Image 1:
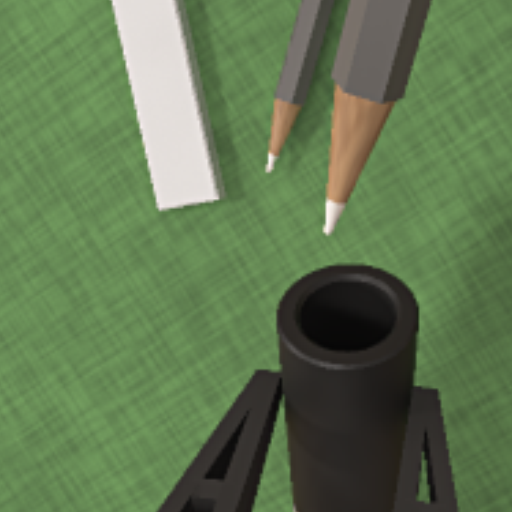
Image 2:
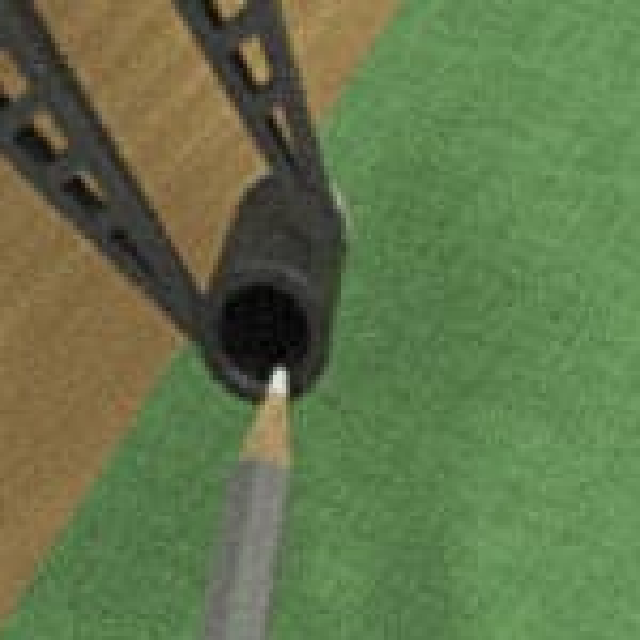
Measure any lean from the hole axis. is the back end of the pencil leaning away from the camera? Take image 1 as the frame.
yes
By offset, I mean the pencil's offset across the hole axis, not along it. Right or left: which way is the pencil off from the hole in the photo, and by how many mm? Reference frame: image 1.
Left, 2.4 mm
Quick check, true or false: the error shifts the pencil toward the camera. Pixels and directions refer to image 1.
False
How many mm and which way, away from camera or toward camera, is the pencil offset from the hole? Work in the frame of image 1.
2.4 mm away from the camera.
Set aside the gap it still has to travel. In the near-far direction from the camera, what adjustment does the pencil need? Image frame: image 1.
Move it nearer the camera.
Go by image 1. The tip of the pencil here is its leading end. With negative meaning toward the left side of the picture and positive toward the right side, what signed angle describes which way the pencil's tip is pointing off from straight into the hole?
-14°
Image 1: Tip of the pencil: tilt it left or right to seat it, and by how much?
Right by 14°
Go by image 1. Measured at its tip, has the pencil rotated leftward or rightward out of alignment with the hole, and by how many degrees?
Leftward, 14°
